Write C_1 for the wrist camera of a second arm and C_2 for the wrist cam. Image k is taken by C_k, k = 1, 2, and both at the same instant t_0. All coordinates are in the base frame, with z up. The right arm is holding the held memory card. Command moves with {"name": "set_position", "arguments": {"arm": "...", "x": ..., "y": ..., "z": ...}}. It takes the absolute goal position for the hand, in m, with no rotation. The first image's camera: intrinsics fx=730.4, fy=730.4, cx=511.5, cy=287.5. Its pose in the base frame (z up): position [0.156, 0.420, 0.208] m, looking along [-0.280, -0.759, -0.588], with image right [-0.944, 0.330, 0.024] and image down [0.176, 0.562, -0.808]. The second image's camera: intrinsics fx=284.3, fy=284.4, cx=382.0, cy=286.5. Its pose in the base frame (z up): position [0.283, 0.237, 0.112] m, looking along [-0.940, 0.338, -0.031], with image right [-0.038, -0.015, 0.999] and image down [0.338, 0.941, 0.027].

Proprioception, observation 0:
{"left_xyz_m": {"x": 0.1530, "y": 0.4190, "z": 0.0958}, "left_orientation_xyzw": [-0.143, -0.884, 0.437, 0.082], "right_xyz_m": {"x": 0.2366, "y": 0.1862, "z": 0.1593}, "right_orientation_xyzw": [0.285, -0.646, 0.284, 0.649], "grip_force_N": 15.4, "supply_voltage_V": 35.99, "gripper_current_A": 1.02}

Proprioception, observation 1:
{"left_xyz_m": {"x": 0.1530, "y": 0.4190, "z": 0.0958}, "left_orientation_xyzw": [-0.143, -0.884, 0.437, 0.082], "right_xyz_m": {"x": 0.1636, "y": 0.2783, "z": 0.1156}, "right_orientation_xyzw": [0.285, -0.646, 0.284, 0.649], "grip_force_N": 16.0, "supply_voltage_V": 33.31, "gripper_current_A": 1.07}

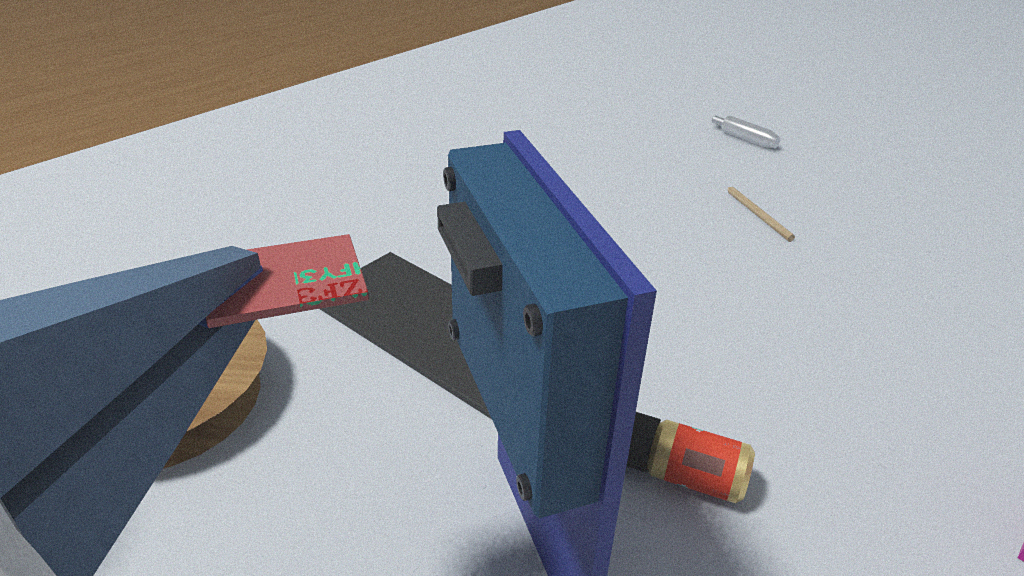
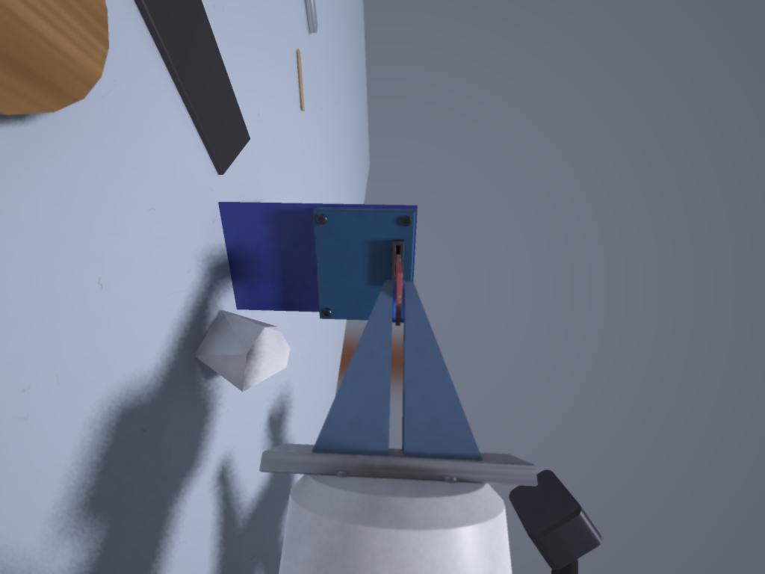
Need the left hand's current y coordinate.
0.4190
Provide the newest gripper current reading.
1.07 A
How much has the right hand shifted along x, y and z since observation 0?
{"x": -0.0730, "y": 0.0921, "z": -0.0437}
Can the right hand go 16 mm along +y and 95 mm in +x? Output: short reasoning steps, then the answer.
Now at {"x": 0.1636, "y": 0.2783, "z": 0.1156}
Move by {"x": 0.0950, "y": 0.0160, "z": 0.0000}
x: 0.1636 + 0.0950 = 0.2586
y: 0.2783 + 0.0160 = 0.2943
z: 0.1156 + 0.0000 = 0.1156
=> {"name": "set_position", "arguments": {"arm": "right", "x": 0.2586, "y": 0.2943, "z": 0.1156}}
